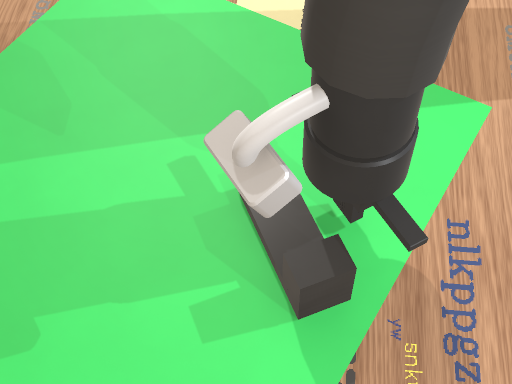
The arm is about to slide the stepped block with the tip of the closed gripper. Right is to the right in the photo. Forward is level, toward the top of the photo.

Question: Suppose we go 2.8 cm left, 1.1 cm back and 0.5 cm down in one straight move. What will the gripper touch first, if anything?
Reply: The stepped block
